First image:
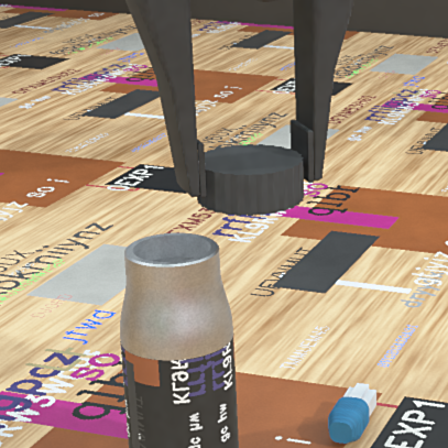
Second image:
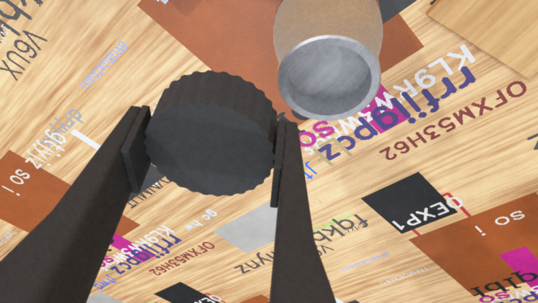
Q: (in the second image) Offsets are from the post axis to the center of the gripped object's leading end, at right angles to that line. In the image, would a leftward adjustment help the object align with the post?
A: No
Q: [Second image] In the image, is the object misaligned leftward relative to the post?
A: Yes
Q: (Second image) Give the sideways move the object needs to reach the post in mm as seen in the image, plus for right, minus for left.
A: +33.4 mm
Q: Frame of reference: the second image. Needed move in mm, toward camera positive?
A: 13.0 mm
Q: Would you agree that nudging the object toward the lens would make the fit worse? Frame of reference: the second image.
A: No
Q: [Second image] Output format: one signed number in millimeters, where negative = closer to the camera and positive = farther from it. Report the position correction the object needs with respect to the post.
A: -13.0
